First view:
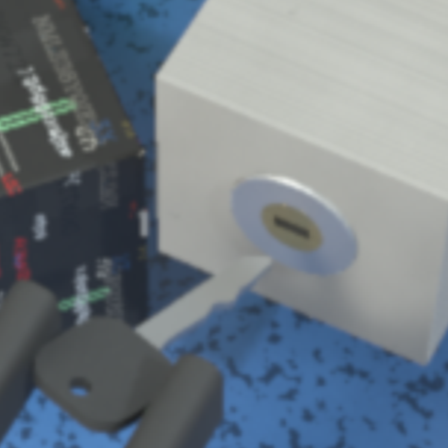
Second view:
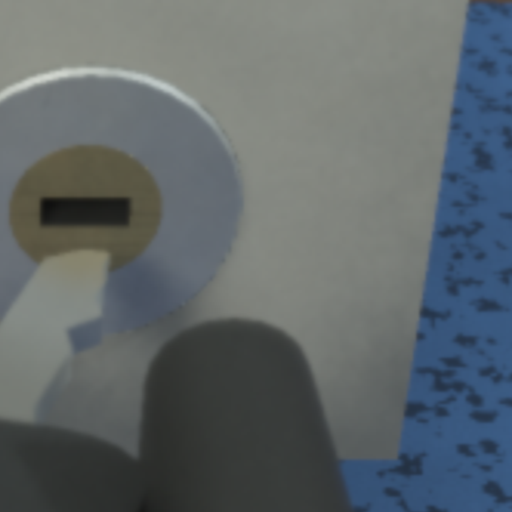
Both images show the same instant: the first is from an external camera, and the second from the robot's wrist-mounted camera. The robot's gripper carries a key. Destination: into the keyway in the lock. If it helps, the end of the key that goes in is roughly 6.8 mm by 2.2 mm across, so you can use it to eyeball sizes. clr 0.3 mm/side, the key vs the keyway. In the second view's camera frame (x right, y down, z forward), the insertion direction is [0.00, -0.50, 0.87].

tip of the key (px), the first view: (267, 263)
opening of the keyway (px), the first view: (291, 227)
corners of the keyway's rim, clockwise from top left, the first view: (274, 215), (310, 230), (309, 239), (273, 224)
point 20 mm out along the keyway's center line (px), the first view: (242, 307)
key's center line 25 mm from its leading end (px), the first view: (174, 326)
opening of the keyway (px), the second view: (85, 211)
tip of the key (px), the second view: (95, 264)
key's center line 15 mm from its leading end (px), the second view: (52, 335)
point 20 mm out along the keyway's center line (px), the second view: (105, 353)
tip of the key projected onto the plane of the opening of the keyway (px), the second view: (86, 197)
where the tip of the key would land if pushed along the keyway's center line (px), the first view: (292, 223)
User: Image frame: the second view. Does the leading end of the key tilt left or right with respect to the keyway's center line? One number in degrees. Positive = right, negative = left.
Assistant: +14
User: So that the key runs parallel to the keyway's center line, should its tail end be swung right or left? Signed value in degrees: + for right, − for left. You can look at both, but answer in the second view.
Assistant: +14
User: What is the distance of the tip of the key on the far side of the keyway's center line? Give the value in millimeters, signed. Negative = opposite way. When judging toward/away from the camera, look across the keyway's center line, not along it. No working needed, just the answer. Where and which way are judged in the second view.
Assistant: -1.3
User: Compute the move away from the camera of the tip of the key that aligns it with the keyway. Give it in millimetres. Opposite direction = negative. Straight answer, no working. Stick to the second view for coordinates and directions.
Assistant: +1.3
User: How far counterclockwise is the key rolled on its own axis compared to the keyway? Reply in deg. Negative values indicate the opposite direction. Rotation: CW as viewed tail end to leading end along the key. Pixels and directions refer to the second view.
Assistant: -1
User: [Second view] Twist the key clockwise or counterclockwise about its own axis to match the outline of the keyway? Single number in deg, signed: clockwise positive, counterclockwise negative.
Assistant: -1
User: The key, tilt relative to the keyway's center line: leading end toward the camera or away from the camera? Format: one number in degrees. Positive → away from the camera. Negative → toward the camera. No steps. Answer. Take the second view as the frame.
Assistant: +15
